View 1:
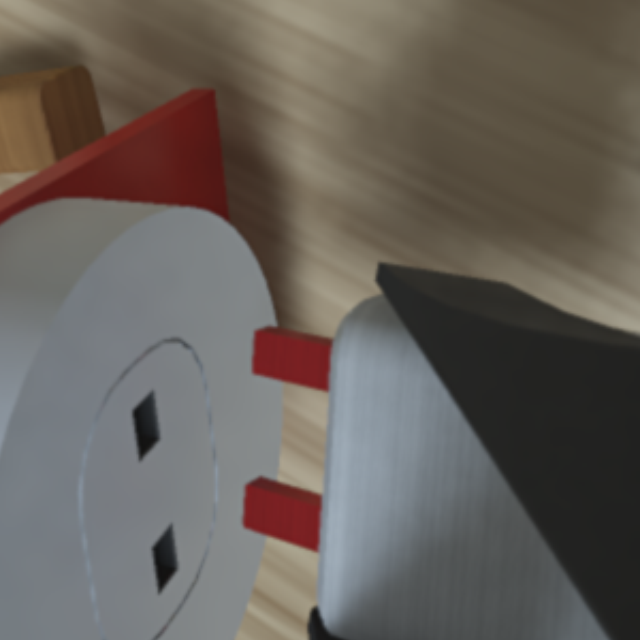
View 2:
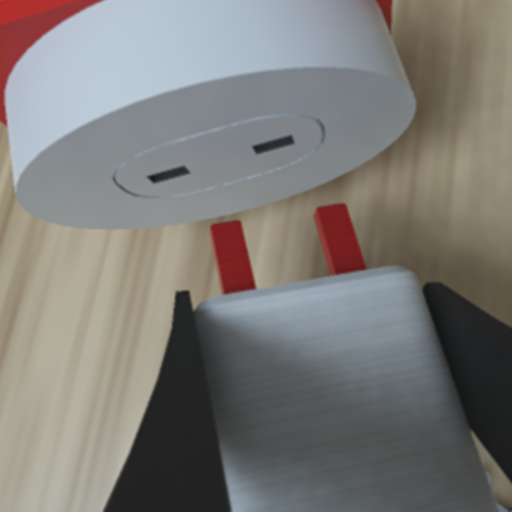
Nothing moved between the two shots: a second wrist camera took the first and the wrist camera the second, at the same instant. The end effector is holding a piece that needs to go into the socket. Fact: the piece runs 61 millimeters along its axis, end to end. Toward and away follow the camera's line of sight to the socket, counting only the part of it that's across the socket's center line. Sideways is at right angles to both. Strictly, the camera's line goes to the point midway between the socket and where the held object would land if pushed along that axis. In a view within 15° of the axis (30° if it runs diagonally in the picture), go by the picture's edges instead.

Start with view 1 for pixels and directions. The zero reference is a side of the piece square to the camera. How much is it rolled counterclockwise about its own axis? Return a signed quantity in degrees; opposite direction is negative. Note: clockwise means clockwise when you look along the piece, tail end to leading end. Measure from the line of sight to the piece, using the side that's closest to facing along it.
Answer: +21

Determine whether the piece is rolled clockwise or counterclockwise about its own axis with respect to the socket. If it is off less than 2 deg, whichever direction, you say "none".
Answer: Clockwise

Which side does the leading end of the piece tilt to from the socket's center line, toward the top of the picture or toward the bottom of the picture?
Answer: Up

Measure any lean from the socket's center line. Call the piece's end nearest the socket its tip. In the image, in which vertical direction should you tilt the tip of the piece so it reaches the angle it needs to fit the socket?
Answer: Down

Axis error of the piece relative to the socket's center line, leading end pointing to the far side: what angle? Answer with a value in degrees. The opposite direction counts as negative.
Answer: +5

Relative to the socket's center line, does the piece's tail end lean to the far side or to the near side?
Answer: Near side

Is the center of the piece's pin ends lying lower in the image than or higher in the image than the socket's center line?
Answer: Higher

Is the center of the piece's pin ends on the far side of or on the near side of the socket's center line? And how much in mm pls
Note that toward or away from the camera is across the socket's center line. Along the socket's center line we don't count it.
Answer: 3.1 mm to the far side

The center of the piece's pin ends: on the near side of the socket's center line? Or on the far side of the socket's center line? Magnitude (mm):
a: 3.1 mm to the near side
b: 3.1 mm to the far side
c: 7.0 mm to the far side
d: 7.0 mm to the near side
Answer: b
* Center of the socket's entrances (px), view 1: (156, 493)
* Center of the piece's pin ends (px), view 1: (253, 424)
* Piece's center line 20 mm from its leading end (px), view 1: (380, 459)
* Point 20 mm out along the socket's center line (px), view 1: (283, 523)
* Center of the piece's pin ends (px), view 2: (277, 215)
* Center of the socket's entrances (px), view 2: (220, 160)
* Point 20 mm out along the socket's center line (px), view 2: (244, 257)
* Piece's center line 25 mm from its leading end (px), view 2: (309, 340)
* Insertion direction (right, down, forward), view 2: [-0.21, -0.88, 0.43]
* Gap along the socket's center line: 11.6 mm
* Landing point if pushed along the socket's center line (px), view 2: (262, 163)
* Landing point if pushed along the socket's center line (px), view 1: (183, 411)

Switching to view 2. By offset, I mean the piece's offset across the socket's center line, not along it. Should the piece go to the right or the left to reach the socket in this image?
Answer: The left

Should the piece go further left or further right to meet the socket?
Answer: left

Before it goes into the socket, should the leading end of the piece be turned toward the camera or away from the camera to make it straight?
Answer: toward

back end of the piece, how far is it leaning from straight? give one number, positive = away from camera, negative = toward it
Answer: -6°
